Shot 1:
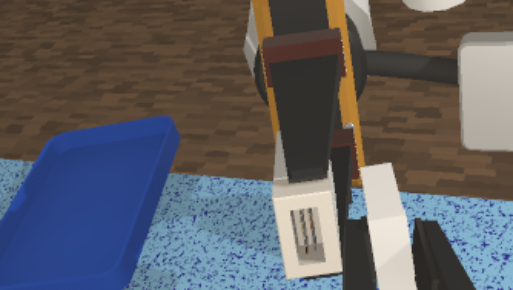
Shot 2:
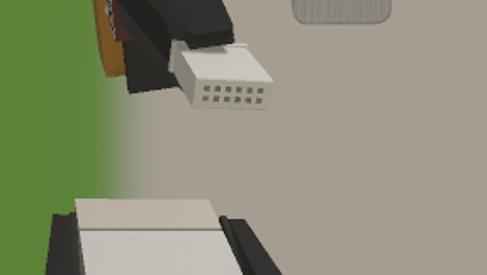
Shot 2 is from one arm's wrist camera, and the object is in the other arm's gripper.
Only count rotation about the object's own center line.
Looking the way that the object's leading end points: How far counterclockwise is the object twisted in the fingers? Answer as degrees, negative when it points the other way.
11.9
